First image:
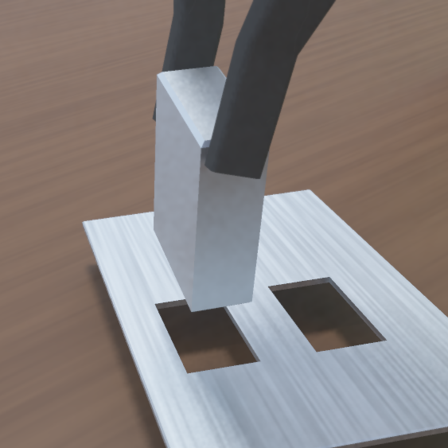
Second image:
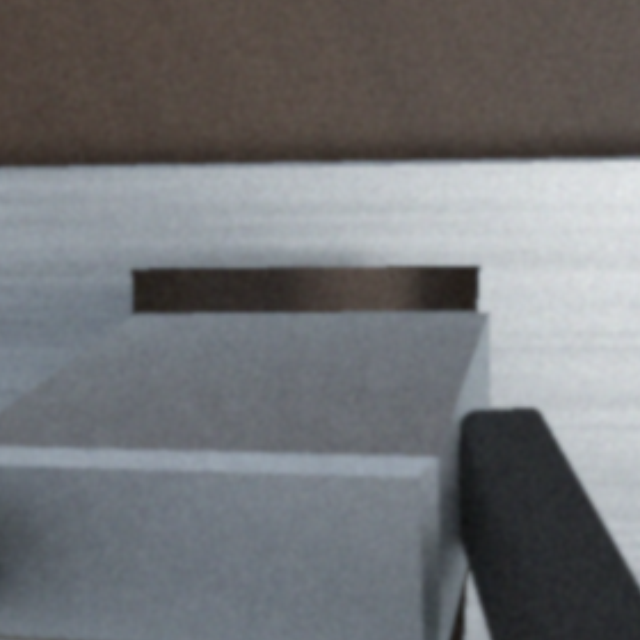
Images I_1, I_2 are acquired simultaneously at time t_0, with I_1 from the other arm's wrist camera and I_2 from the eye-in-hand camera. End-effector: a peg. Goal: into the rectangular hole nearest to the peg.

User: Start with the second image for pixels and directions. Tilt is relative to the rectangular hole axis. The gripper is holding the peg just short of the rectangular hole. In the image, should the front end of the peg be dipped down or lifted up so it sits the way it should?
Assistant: down
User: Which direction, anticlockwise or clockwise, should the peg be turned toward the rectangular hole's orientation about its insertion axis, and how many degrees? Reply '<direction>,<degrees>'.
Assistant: clockwise,3
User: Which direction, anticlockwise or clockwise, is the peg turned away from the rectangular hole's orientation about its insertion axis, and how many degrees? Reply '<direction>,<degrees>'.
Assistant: anticlockwise,3
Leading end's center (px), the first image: [200, 267]
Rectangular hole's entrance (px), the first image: [204, 330]
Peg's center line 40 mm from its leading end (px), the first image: [209, 124]
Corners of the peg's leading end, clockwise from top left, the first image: [158, 234], [205, 227], [246, 303], [194, 311]
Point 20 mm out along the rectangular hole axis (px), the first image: [201, 260]
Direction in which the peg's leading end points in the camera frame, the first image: [0.00, 0.77, 0.64]
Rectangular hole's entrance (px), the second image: [302, 350]
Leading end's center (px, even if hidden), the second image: [310, 386]
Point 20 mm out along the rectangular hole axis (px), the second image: [311, 394]
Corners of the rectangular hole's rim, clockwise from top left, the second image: [130, 268], [480, 264], [474, 432], [133, 431]
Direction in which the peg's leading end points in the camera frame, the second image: [0.32, -0.27, 0.91]
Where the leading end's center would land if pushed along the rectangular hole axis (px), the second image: [302, 346]
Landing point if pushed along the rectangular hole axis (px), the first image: [202, 330]
